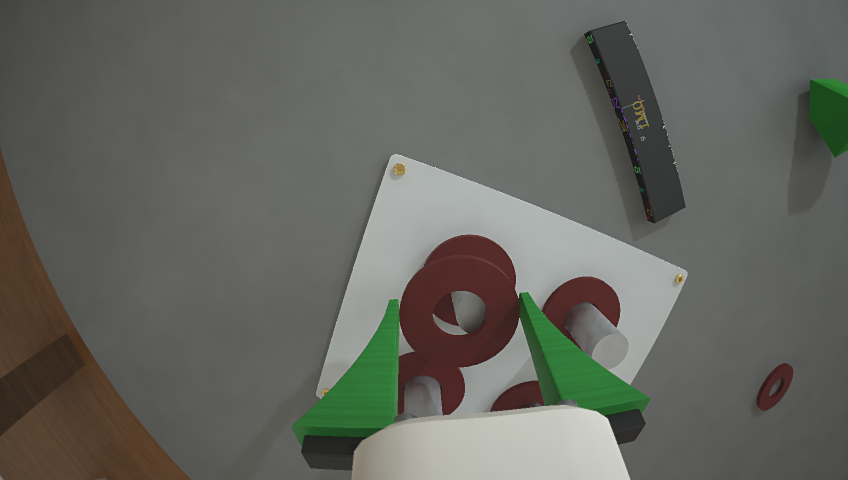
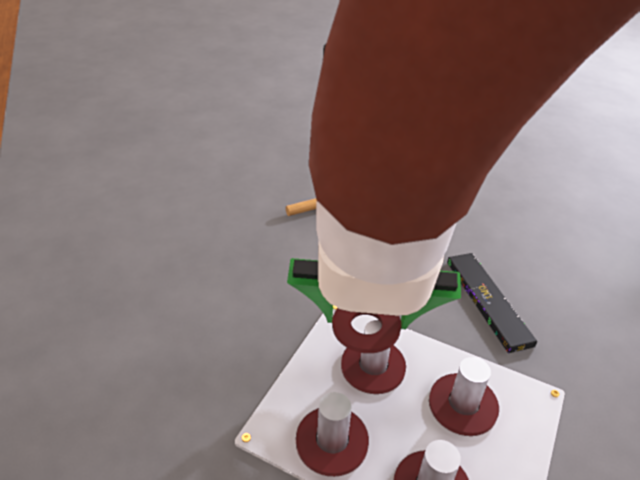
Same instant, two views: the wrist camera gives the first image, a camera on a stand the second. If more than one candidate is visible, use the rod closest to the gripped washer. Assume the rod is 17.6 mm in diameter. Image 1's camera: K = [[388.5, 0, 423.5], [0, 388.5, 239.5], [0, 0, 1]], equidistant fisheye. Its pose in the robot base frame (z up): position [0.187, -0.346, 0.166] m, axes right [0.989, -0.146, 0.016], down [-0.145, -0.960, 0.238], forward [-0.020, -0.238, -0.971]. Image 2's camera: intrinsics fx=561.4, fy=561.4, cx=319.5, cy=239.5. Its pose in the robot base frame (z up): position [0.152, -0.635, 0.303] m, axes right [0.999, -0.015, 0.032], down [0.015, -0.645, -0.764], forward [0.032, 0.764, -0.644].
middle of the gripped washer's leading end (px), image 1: (459, 311)
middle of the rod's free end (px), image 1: (480, 313)
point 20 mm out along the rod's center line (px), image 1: (489, 340)
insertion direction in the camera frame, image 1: [-0.02, -0.24, 0.97]
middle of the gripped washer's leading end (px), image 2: (366, 326)
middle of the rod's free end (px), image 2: (378, 330)
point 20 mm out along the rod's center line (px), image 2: (381, 308)
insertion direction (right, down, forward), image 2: [-0.03, 0.76, 0.64]
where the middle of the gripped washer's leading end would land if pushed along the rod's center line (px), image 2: (366, 327)
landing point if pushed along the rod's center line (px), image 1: (459, 310)
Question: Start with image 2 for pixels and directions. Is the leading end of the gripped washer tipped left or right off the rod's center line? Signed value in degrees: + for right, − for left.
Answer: 1.4
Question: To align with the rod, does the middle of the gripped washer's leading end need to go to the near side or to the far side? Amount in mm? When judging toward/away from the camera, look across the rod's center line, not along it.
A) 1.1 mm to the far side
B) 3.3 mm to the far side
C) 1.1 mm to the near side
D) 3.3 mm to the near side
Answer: C
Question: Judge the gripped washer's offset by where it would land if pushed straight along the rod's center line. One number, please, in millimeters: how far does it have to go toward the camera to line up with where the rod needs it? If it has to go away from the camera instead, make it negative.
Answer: +1.1 mm
